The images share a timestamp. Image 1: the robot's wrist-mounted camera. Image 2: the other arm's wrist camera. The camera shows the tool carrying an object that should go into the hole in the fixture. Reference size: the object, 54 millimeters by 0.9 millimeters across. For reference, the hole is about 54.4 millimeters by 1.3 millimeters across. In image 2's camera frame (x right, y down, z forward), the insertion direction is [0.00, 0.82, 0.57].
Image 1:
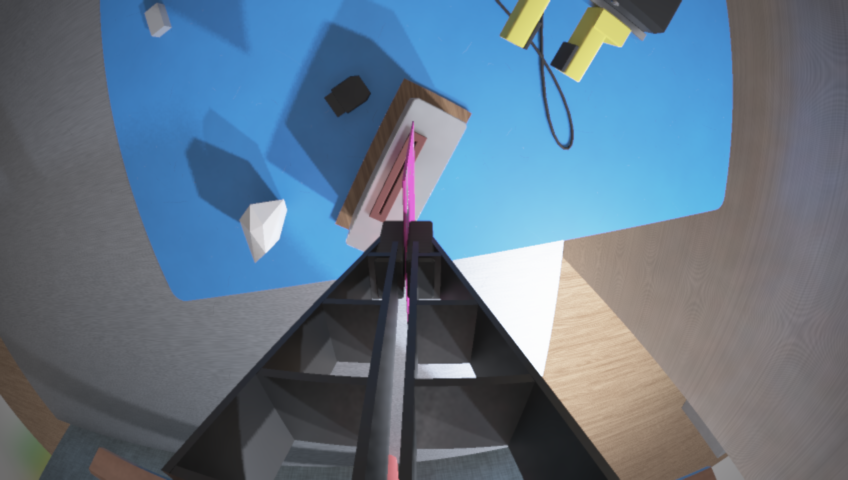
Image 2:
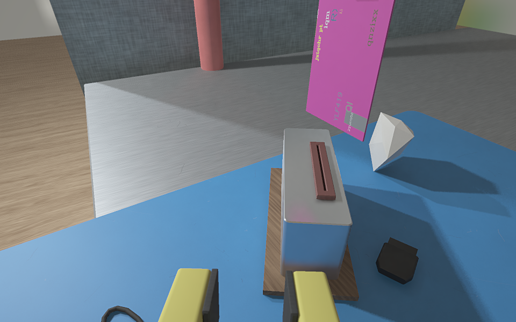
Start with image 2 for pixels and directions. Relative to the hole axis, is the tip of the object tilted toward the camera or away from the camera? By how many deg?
toward, 8.7°
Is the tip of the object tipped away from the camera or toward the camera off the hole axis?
toward
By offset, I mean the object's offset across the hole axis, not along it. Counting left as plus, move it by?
2.2 mm
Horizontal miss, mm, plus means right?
2.2 mm
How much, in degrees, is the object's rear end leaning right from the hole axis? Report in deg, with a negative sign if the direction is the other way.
0.4
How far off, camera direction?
15.9 mm too close to the camera.
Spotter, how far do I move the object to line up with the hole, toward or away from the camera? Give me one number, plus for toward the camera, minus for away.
-15.9 mm
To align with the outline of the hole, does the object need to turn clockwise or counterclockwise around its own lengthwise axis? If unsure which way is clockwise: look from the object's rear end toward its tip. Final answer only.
clockwise
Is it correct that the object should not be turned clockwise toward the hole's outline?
No
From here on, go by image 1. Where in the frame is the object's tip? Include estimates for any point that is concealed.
(413, 170)
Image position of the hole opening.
(397, 178)
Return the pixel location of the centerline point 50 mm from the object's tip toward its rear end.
(410, 211)
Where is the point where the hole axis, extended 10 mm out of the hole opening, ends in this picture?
(397, 182)
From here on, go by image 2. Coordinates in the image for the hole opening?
(321, 165)
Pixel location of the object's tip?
(331, 124)
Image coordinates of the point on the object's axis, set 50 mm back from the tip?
(346, 30)
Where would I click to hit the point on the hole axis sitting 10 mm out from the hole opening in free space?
(323, 153)
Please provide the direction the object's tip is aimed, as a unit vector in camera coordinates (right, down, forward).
[-0.04, 0.89, 0.45]
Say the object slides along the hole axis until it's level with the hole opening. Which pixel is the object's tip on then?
(322, 179)
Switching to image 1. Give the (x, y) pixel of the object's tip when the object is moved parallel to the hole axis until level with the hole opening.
(409, 157)
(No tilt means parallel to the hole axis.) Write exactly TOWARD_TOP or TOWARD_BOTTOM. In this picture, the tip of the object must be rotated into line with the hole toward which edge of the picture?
TOWARD_BOTTOM
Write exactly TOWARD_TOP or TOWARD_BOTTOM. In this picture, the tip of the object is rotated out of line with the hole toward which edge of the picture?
TOWARD_TOP
